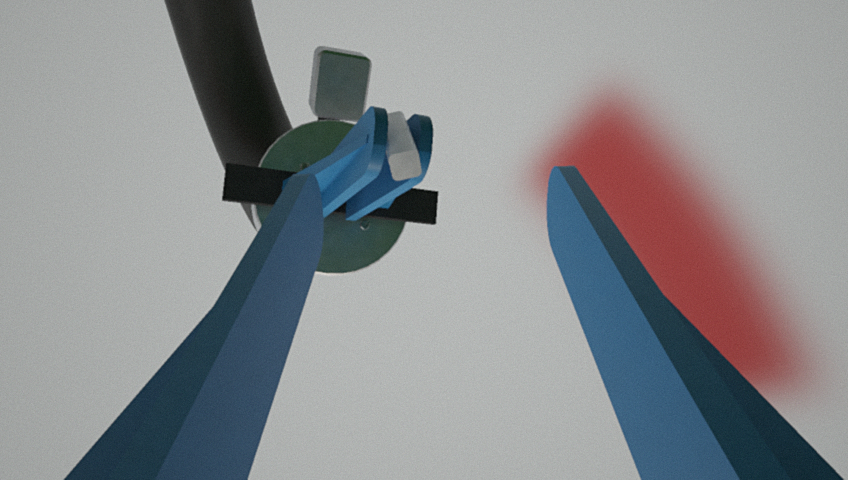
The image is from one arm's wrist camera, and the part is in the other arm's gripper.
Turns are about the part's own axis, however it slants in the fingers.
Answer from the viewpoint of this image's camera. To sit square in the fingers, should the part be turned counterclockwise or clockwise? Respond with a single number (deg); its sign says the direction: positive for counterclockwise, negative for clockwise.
-24

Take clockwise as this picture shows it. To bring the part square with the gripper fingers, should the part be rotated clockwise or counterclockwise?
Clockwise
